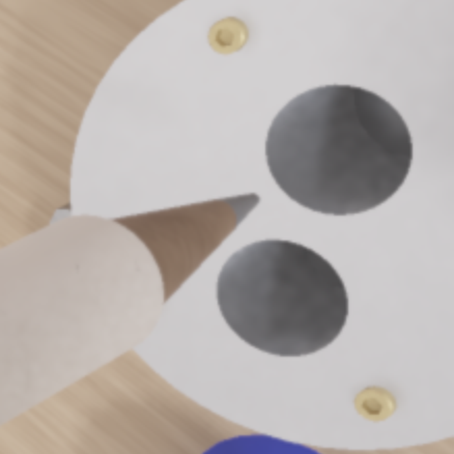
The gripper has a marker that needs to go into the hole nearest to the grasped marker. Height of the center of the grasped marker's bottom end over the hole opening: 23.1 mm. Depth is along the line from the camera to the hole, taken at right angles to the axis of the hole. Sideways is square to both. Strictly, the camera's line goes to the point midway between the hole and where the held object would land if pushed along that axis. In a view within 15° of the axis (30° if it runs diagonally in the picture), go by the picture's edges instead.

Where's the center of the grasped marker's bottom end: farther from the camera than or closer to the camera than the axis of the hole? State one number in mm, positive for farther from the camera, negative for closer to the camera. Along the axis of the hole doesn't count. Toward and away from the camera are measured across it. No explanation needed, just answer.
0.2
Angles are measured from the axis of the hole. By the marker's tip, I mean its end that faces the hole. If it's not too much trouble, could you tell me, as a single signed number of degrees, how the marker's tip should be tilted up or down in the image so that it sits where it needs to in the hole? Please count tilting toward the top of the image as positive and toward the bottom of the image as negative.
+2.0°
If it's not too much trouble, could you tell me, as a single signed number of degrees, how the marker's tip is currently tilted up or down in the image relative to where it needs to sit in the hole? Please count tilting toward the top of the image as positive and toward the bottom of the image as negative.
-2.0°
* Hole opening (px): (336, 151)
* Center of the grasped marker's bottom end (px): (253, 199)
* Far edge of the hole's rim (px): (278, 186)
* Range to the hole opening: 22.9 cm
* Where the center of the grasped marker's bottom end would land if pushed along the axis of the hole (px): (333, 150)
